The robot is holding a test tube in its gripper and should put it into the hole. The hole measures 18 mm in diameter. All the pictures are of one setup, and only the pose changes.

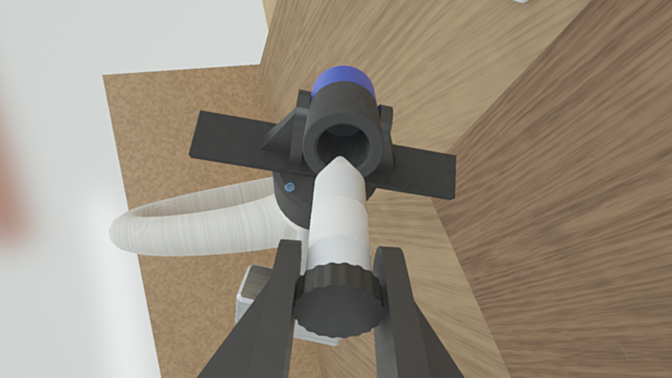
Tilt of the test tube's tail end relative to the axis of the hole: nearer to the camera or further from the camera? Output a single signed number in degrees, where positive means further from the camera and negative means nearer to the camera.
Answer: 0

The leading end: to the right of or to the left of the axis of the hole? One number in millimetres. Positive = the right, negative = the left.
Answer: -1.0

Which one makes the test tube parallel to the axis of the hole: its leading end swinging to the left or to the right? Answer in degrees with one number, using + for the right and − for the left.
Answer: 0

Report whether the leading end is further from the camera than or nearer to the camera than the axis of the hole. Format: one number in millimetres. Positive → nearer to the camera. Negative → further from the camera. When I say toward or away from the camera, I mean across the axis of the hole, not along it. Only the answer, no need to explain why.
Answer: -3.4

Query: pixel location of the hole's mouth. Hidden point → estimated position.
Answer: x=343, y=149

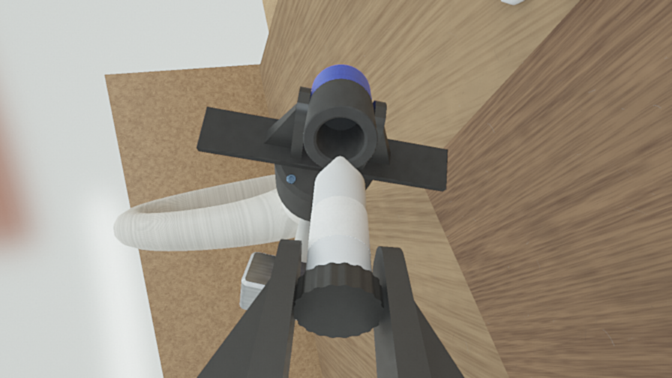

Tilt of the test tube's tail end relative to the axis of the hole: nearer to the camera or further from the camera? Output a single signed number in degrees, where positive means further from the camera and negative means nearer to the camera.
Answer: 0

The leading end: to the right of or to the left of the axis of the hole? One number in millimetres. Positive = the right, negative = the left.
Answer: 0.0

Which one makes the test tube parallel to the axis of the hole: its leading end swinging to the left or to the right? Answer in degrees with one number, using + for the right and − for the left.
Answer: 0

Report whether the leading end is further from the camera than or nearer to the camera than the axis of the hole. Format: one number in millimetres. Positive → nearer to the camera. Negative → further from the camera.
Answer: 0.0

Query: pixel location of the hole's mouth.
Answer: x=340, y=141
